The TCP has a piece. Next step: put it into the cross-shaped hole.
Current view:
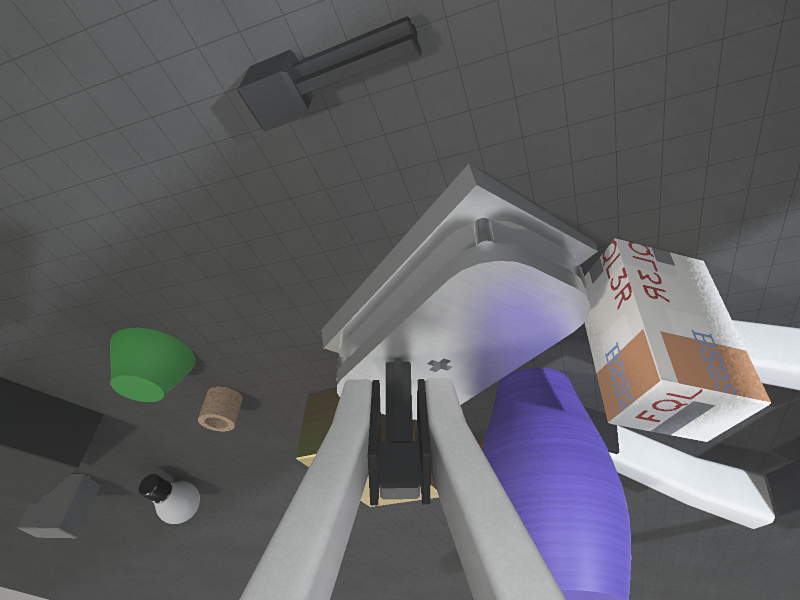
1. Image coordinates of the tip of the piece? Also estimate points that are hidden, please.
(398, 363)
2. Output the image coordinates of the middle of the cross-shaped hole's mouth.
(439, 365)
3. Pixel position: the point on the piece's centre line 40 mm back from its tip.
(399, 483)
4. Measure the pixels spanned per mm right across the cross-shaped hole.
3.0
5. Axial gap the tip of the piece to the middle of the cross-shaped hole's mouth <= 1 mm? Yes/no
Yes
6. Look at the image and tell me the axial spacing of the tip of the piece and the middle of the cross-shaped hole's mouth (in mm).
0 mm
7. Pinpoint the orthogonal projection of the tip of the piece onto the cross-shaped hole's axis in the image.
(439, 365)
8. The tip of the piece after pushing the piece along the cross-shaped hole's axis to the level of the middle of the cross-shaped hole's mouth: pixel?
(398, 362)
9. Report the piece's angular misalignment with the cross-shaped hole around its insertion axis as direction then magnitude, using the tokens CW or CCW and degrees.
CCW 33
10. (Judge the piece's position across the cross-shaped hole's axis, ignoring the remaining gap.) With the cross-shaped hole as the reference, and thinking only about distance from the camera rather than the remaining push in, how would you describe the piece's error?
Closer to the camera than the target
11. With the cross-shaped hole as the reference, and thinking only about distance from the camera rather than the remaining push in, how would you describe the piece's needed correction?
Further from the camera
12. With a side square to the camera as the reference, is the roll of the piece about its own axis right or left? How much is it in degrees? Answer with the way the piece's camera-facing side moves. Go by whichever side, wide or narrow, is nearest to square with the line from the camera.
0°
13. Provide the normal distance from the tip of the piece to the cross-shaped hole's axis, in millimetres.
14 mm
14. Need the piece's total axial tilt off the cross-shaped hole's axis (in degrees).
0°
